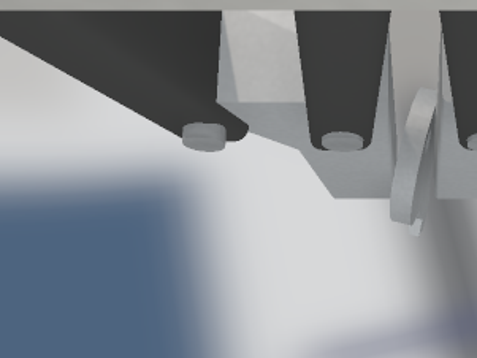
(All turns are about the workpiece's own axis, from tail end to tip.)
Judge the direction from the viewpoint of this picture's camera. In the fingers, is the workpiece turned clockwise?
yes
